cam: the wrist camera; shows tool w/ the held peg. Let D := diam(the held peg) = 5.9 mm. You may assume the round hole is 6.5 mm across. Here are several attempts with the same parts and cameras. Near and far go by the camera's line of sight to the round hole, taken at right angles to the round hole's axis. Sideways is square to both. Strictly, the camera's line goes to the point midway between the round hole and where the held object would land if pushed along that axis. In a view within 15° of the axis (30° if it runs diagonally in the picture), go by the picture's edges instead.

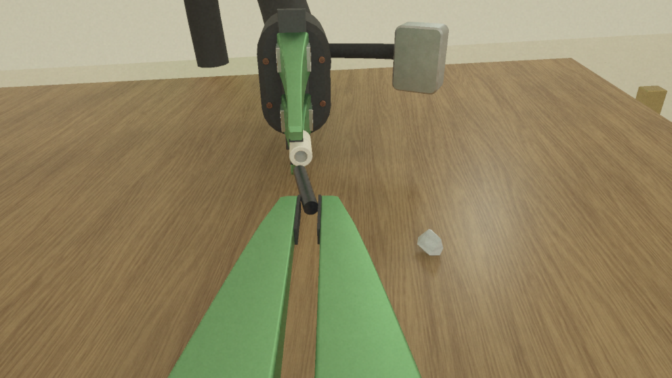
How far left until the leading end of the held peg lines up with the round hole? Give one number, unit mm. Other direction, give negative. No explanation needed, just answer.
-0.8

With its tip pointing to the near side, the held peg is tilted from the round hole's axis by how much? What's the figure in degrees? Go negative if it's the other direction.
-4
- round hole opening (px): (300, 156)
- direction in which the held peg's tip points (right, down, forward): [-0.19, -0.41, 0.89]
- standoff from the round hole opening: 24.1 mm

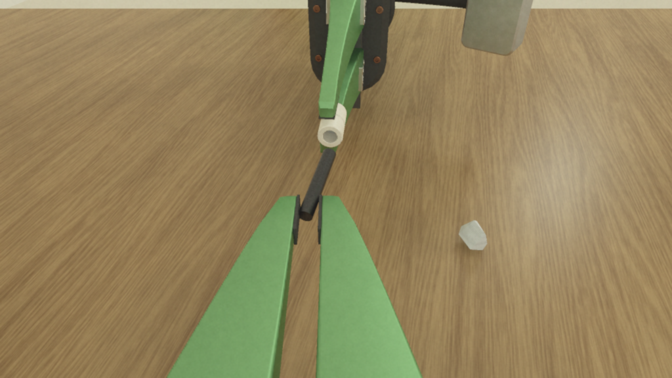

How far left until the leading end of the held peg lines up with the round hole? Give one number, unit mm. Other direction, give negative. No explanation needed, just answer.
1.2

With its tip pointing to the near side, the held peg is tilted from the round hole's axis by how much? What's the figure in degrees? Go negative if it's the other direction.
11
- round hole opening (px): (329, 137)
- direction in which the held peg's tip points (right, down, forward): [0.25, -0.72, 0.65]
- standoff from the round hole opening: 9.6 mm

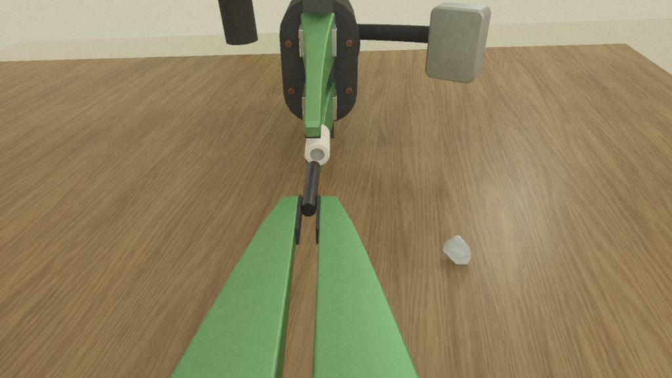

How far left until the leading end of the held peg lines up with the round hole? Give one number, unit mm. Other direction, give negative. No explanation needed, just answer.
-1.1

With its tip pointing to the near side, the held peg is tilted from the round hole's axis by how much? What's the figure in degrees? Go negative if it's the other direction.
-2
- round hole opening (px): (317, 155)
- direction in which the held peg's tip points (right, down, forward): [0.02, -0.49, 0.87]
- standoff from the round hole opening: 5.4 mm

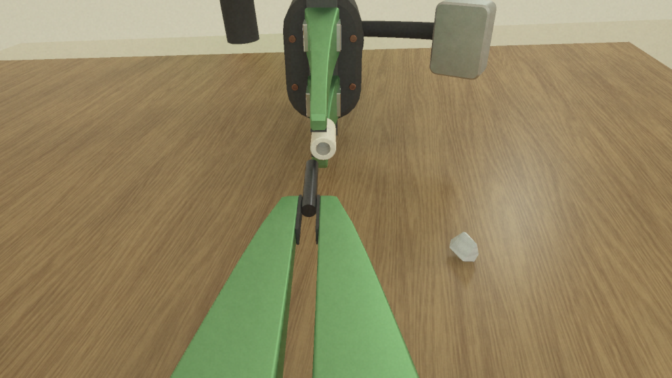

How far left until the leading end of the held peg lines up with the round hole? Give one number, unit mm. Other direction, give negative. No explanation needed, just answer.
-4.5

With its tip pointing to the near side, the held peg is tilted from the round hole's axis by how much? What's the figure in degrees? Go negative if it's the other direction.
0
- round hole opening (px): (323, 149)
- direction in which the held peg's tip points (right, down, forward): [-0.01, -0.52, 0.86]
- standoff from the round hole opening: 3.6 mm

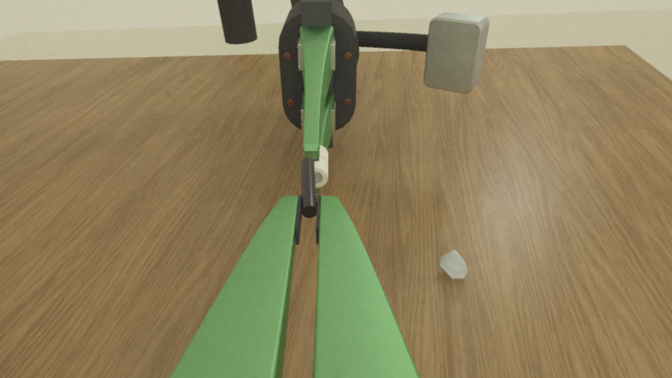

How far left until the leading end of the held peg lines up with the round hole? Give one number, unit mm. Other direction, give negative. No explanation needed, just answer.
-4.1

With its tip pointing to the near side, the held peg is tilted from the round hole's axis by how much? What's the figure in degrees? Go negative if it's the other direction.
1
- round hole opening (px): (315, 178)
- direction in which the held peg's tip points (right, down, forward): [-0.08, -0.56, 0.83]
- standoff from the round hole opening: 2.8 mm

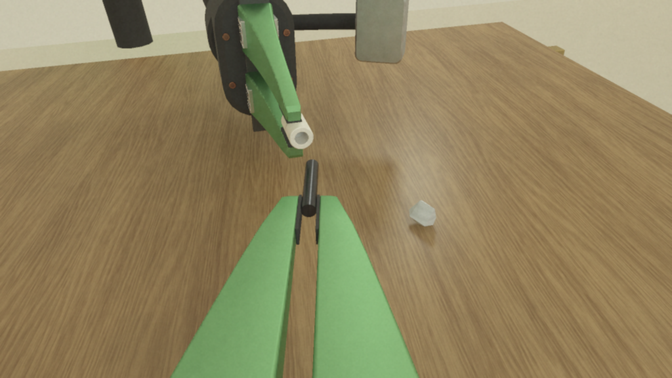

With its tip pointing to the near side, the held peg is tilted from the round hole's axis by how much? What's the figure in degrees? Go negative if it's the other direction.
-6
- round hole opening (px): (301, 138)
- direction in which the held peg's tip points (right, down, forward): [-0.01, -0.52, 0.86]
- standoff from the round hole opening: 15.4 mm

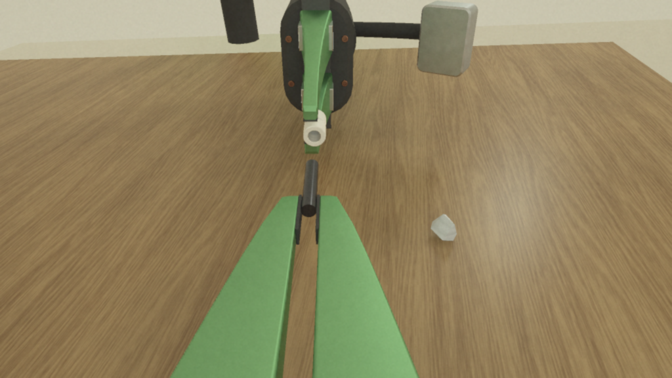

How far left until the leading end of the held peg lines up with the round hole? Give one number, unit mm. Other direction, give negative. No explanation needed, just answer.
0.0

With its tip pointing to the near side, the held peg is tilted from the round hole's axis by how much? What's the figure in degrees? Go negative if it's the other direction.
0
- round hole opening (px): (314, 136)
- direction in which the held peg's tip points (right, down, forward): [-0.01, -0.52, 0.86]
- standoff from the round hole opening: 29.7 mm

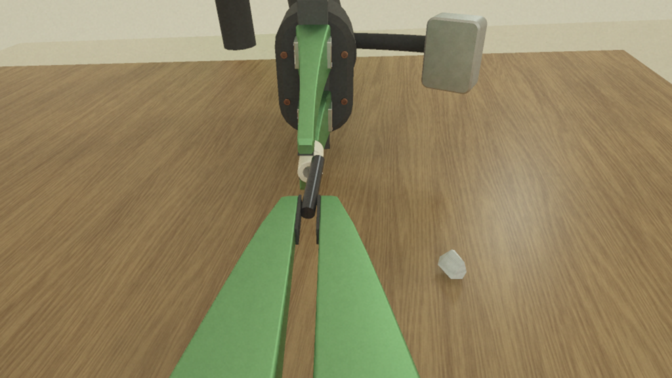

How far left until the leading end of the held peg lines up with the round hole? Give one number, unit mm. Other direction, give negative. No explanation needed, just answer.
3.2

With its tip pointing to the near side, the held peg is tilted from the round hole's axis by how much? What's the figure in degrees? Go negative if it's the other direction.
6
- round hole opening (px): (310, 172)
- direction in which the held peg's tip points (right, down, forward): [0.08, -0.60, 0.79]
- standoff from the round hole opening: 0.9 mm
